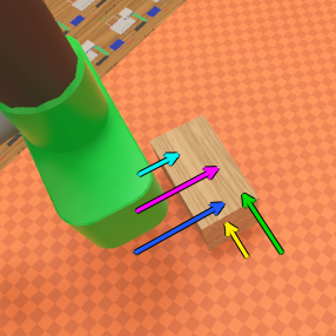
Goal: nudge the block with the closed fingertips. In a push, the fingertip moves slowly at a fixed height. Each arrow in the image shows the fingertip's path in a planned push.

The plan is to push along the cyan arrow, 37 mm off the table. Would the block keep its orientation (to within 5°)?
No.
